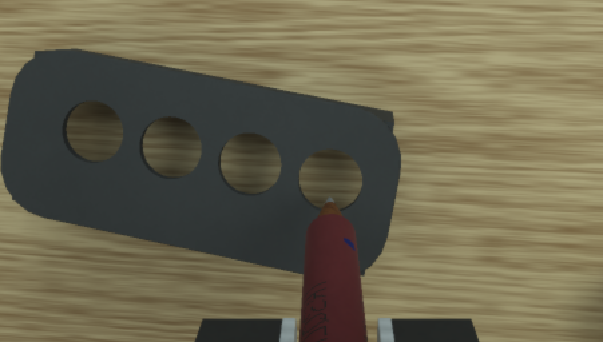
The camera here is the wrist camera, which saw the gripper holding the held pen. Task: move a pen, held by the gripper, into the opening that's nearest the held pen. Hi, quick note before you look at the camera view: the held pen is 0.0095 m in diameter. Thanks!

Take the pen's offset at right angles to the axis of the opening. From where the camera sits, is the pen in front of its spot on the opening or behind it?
behind
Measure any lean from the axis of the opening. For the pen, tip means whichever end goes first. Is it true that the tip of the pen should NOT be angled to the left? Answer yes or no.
yes
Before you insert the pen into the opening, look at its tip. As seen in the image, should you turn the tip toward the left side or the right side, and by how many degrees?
The right side, 7 degrees
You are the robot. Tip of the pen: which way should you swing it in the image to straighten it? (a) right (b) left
a
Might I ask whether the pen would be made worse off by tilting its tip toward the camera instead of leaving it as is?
Yes
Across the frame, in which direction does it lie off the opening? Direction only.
right
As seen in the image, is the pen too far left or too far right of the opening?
Too far right
